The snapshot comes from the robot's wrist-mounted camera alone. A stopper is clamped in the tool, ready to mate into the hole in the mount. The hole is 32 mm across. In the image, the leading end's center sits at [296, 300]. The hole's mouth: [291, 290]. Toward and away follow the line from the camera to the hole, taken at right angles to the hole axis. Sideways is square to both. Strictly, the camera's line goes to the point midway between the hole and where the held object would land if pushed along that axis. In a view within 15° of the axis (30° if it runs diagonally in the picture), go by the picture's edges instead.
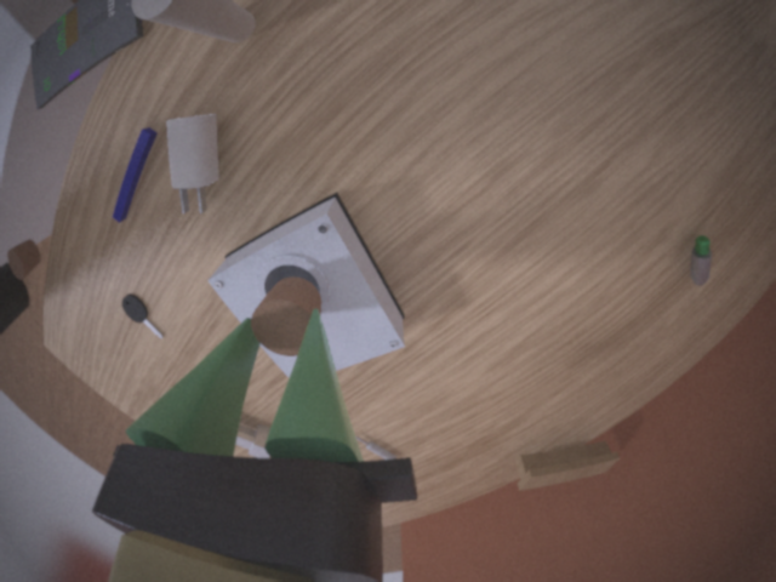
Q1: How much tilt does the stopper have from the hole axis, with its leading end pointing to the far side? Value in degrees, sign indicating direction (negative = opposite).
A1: 2
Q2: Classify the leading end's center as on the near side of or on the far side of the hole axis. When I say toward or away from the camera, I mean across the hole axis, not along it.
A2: Far side
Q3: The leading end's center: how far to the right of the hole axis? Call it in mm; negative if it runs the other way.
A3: 4.4
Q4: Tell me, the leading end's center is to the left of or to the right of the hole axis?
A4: Right
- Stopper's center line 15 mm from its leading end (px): [289, 315]
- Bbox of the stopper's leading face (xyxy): [272, 277, 321, 321]
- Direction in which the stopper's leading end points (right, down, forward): [0.00, -0.50, 0.87]
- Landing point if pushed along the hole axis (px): [297, 297]
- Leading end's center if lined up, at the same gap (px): [290, 292]
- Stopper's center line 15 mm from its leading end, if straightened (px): [290, 316]
